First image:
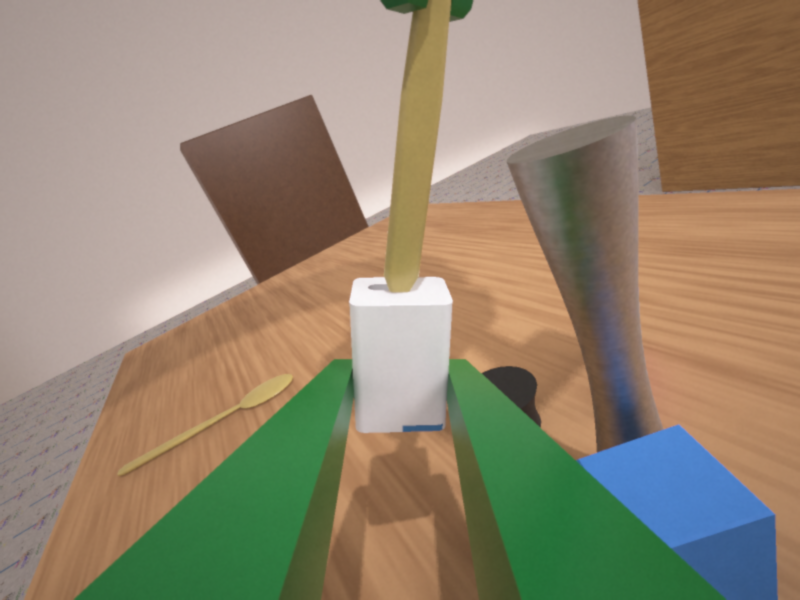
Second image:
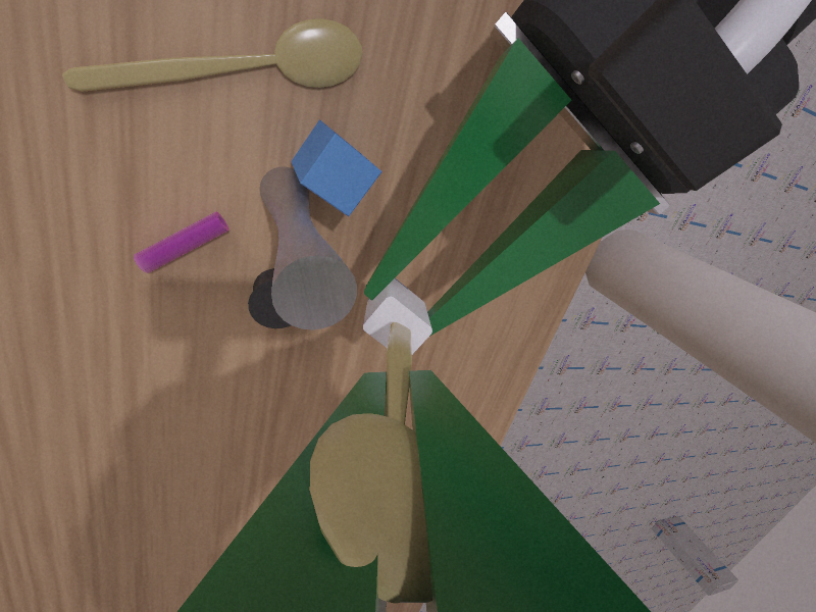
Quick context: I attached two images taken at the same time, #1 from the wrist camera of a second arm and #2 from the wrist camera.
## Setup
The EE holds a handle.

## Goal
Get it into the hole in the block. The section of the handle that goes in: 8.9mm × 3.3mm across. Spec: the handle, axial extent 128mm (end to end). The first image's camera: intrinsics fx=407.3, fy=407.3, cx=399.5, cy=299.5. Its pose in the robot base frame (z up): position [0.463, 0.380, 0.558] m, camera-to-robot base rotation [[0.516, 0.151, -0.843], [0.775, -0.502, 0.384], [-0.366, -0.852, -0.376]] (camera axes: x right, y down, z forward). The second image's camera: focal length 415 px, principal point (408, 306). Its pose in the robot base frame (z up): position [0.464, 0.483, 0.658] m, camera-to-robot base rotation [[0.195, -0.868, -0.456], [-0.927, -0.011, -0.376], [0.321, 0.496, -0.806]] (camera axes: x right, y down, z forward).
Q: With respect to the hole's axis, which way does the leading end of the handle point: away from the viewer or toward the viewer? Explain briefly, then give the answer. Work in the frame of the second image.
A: Leading end at (400, 326)
50 mm back along its center line: (398, 366)
If it were straight, that would be at (404, 383)
The difference has a component of 17.0 px toward the viewer
At about 3.02 px/mm, that's 17.0 / 3.02 = 5.6 mm
Its rear end leans asin(5.6 / 50) = 6° that way, so its leading end points away from the viewer
=> Away

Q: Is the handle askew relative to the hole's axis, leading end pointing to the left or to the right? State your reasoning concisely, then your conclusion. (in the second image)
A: Leading end at (400, 326)
50 mm back along its center line: (398, 366)
If it were straight, that would be at (404, 383)
The difference has a component of 4.9 px to the left
At about 3.34 px/mm, that's 4.9 / 3.34 = 1.5 mm
Its rear end leans asin(1.5 / 50) = 2° that way, so its leading end points to the right
=> Right

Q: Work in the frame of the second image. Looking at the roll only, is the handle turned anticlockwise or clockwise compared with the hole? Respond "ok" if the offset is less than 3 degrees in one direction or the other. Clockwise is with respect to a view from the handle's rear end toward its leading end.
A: Anticlockwise

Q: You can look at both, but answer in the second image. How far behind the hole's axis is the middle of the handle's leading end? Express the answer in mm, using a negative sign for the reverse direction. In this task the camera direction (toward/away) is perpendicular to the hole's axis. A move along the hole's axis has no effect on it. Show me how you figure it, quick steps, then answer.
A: The second image: leading end at (400, 326), hole at (400, 337)
The first image: leading end at (399, 290), hole at (387, 287)
Let g be the gap along the axis, d the offset away from the second image's camera, and s the offset to the right in the second image
s ≈ 0.4 mm
In the second image it looks -4.3 mm out along the axis: 0.37 g + 0.93 d = -4.3
In the first image it looks -0.9 mm out along the axis: 0.94 g + 0.25 d - 0.25 s = -0.9
Solving: g = 0.4 mm, d = -4.8 mm
=> -4.8

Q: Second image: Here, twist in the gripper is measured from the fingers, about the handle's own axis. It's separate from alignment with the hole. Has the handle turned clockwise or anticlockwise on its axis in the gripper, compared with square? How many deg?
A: Clockwise, 29 degrees
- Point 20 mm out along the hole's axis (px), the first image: (386, 209)
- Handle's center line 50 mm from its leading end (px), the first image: (425, 61)
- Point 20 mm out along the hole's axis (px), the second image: (401, 356)
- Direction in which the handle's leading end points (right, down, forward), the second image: [0.00, -0.19, 0.98]
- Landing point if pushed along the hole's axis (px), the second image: (400, 326)
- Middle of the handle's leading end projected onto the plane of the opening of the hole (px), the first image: (399, 292)
